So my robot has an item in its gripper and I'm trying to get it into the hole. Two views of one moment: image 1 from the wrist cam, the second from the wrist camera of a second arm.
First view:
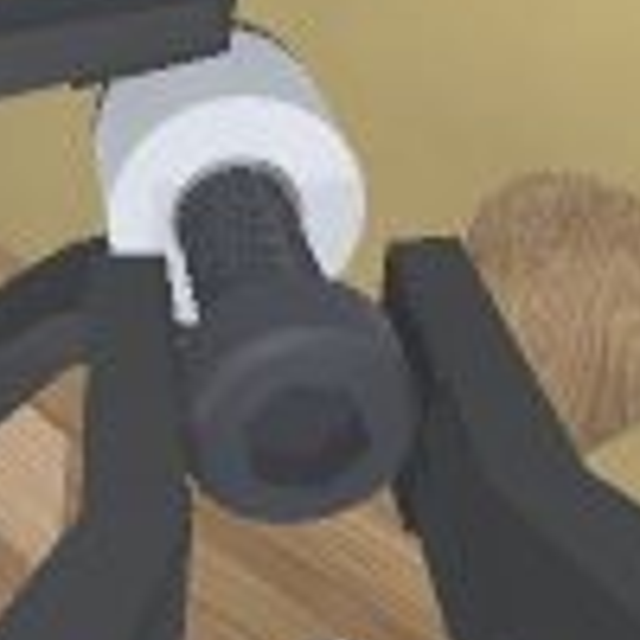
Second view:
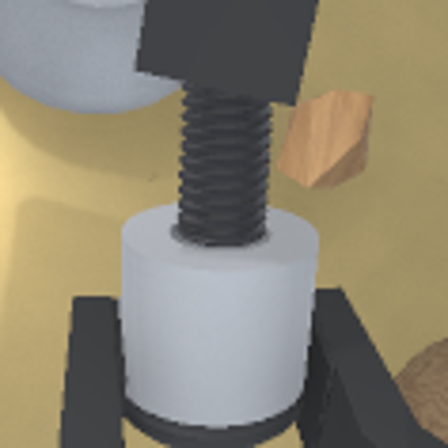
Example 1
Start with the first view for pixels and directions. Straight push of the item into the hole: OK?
Yes. It's lined up and straight, so slide it straight in.
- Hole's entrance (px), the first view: [237, 217]
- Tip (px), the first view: [234, 218]
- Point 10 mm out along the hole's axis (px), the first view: [252, 262]
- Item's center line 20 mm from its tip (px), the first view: [266, 316]
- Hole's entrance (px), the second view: [220, 232]
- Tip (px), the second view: [221, 232]
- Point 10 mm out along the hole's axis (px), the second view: [224, 158]
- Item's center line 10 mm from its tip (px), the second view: [225, 158]
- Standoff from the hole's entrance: 0 mm
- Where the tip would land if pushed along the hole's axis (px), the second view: [221, 233]
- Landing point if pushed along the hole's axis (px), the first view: [234, 218]
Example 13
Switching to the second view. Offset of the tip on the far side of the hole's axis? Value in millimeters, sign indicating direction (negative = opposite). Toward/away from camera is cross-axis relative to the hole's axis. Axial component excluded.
0
